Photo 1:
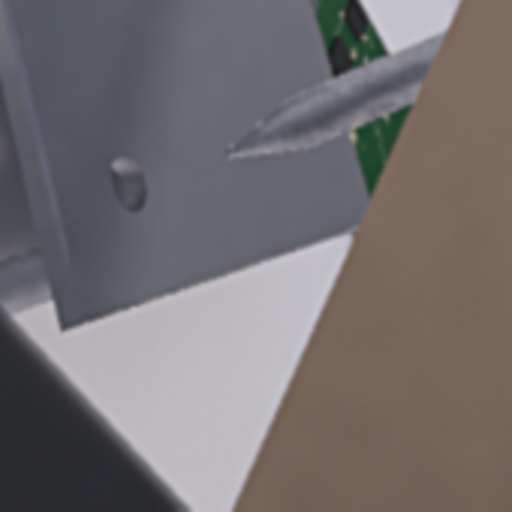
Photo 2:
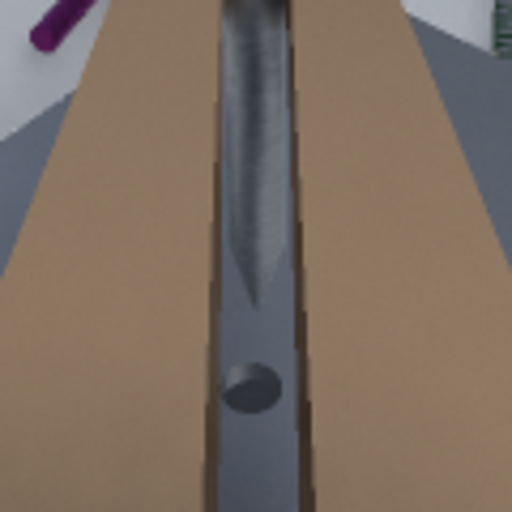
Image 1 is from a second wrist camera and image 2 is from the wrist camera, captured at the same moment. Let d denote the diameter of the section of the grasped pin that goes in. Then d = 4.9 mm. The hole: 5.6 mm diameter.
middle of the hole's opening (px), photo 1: [129, 183]
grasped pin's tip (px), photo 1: [228, 153]
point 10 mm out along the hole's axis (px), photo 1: [221, 147]
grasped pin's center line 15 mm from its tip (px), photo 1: [371, 91]
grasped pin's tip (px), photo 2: [257, 306]
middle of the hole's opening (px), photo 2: [251, 387]
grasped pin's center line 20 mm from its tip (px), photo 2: [256, 115]
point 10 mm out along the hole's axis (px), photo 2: [250, 307]
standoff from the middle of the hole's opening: 10.5 mm
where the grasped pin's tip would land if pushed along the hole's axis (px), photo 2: [258, 391]
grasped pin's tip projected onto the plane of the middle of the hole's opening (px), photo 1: [131, 190]
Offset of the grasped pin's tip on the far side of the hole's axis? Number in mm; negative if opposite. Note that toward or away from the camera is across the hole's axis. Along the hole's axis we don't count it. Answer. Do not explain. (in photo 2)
-0.4
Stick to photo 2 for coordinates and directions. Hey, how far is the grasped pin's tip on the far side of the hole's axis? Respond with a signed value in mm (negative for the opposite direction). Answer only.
-0.4
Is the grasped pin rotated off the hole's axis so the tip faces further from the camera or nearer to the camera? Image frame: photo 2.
nearer
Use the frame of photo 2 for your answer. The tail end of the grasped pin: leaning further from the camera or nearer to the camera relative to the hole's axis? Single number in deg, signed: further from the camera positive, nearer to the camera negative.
4
